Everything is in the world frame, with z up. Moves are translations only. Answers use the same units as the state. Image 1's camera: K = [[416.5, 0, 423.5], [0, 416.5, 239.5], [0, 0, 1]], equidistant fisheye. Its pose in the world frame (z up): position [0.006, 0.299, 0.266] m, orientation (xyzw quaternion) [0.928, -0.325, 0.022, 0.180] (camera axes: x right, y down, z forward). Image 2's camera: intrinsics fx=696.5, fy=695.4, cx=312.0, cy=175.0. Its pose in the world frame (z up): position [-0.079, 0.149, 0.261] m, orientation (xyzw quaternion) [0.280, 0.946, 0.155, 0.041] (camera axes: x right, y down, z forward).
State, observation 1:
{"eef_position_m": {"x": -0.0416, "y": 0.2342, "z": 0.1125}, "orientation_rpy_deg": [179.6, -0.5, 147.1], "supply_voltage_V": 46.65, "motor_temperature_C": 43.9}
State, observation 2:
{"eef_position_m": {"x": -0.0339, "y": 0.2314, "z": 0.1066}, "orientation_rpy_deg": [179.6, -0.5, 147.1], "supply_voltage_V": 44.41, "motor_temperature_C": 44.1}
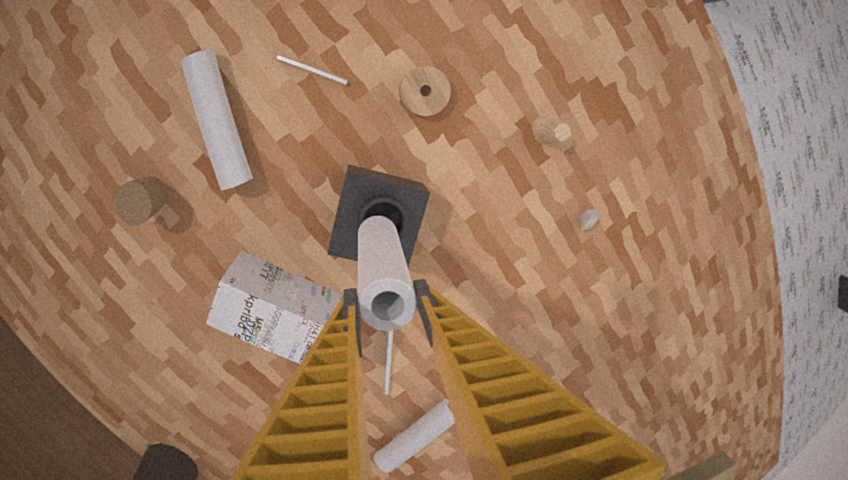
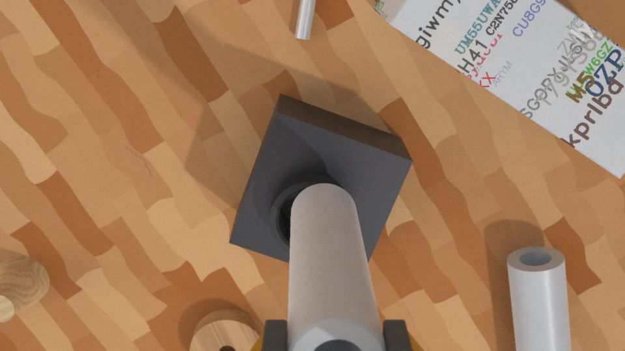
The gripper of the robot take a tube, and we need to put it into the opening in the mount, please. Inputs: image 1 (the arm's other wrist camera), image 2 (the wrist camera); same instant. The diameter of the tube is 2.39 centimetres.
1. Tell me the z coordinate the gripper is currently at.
0.1066
